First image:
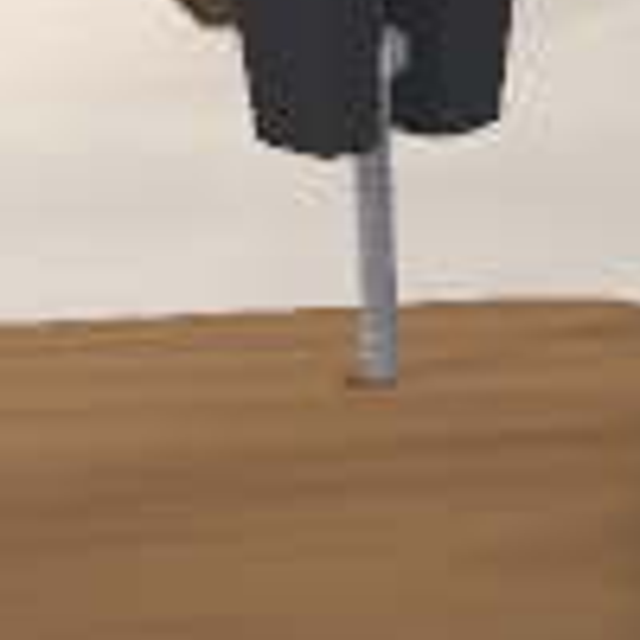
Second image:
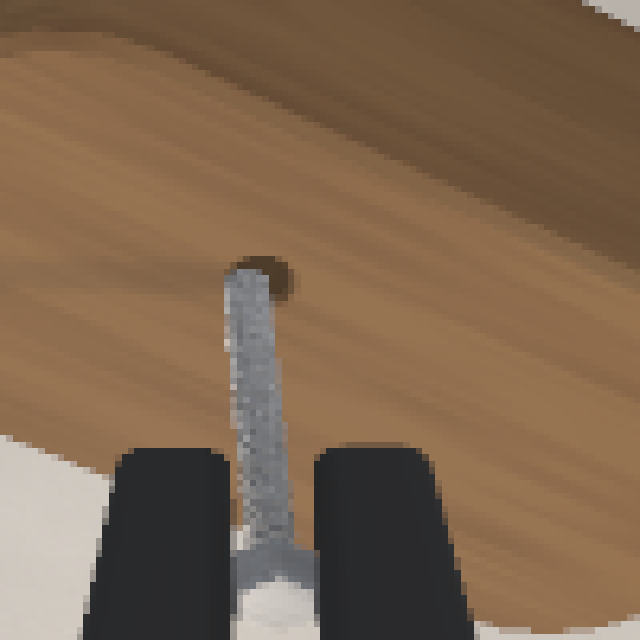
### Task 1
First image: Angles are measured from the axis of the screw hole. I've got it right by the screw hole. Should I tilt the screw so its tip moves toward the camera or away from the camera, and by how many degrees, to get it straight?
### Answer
Tip toward the camera, 4°
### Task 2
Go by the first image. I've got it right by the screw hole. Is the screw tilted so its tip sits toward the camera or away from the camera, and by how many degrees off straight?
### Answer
Tip away from the camera, 4°
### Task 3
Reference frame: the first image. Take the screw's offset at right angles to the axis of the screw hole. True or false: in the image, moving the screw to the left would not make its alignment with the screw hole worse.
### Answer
True
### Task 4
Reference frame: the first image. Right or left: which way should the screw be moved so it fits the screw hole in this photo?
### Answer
left
